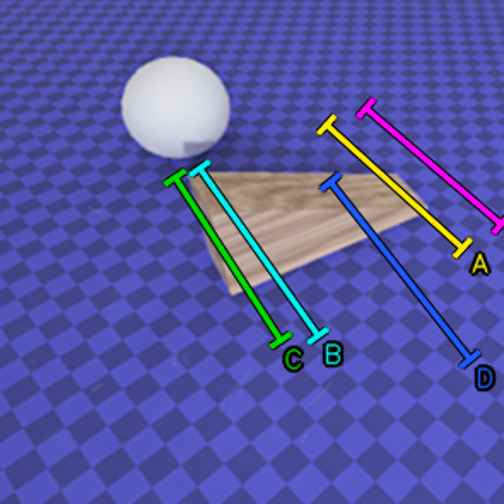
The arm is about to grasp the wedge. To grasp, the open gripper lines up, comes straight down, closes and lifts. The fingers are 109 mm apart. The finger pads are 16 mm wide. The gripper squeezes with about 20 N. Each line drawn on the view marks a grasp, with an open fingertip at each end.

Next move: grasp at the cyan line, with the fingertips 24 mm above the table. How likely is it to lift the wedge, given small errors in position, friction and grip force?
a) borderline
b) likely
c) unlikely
b
